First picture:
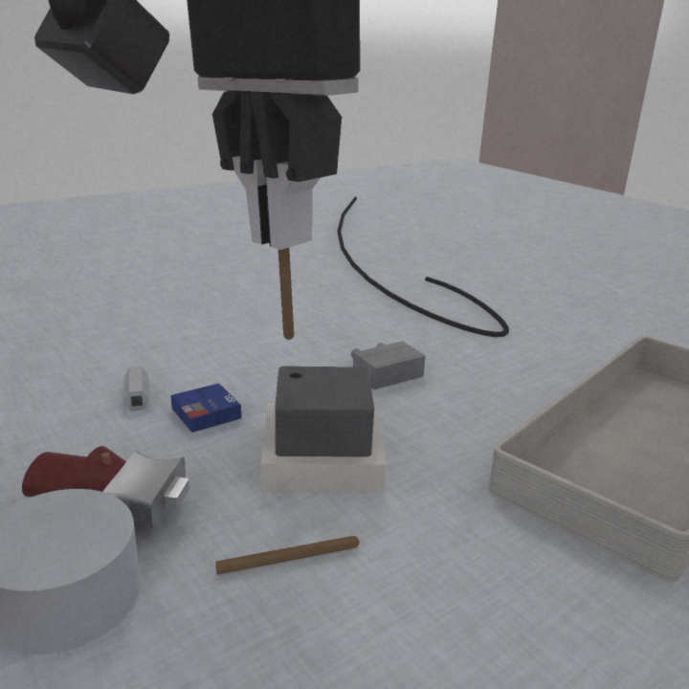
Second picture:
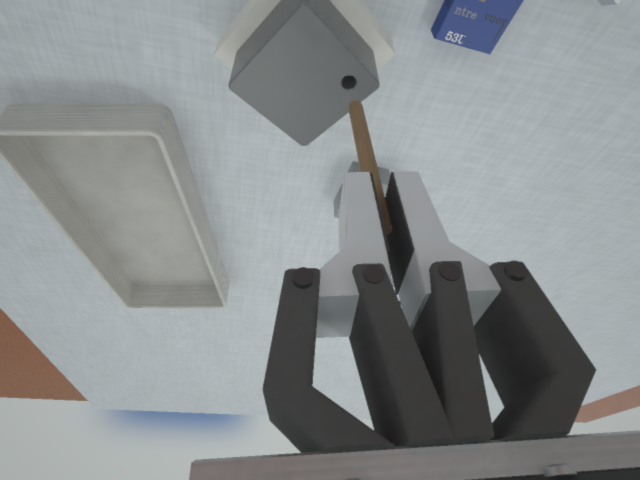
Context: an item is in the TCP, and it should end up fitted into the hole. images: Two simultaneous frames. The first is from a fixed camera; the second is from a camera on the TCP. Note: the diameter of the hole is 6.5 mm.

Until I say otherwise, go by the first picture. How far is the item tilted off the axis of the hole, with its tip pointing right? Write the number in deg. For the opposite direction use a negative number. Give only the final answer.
3.4

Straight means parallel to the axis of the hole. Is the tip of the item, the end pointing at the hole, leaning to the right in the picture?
Yes

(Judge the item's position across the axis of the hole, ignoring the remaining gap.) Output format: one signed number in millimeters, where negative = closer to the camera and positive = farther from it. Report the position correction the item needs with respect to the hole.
3

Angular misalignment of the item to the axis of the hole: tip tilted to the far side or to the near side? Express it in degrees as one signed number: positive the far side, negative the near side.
-1.1

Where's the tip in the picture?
[289, 339]

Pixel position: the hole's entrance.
[295, 375]

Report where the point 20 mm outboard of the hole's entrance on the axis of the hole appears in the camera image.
[296, 340]

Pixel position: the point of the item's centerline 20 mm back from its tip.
[286, 302]

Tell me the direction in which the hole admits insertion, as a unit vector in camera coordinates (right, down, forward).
[-0.04, 0.91, 0.42]

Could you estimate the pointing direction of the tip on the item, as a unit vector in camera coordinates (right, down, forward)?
[0.02, 0.91, 0.40]

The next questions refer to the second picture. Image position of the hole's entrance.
[348, 83]

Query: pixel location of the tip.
[354, 104]

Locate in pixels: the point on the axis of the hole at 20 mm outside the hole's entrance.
[351, 110]

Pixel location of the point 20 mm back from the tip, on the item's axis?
[361, 135]

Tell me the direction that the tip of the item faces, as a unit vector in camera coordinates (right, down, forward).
[-0.07, -0.78, 0.63]

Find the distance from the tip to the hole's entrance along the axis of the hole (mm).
22 mm

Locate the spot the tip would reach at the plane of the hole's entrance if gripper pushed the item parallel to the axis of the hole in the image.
[351, 73]

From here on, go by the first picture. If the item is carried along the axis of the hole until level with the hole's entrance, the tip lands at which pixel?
[288, 377]

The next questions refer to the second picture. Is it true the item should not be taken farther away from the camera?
No

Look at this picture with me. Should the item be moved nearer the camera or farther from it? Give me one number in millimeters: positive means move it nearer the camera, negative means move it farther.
-4 mm

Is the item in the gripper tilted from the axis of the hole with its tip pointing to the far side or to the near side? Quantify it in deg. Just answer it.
Far side, 1.1 degrees

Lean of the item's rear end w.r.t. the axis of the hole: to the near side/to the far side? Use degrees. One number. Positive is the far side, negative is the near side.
-1.1
